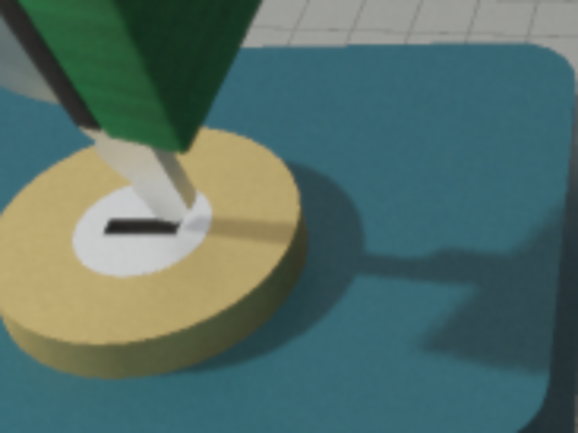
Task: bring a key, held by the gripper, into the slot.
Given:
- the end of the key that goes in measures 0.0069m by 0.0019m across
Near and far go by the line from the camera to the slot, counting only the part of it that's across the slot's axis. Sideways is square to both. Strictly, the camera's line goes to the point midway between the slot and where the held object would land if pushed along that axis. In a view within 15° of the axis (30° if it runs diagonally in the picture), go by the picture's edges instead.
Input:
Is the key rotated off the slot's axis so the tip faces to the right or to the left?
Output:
Right

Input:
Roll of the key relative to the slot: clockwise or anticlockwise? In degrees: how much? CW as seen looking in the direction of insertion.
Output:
15° clockwise

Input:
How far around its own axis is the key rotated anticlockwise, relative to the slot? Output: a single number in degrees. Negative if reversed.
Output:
-15

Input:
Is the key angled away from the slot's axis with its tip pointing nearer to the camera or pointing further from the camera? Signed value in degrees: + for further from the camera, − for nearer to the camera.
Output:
16

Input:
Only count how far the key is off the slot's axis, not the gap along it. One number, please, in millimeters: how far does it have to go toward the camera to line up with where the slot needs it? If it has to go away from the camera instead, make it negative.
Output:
-1 mm
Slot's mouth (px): (142, 227)
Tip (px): (170, 212)
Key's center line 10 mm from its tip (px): (133, 153)
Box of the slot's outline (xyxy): [102, 219, 182, 235]
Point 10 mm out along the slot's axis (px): (113, 143)
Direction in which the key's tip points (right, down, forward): [0.15, 0.48, 0.86]
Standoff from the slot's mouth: 2 mm
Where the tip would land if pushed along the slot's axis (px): (175, 226)
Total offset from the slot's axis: 3 mm
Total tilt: 18°
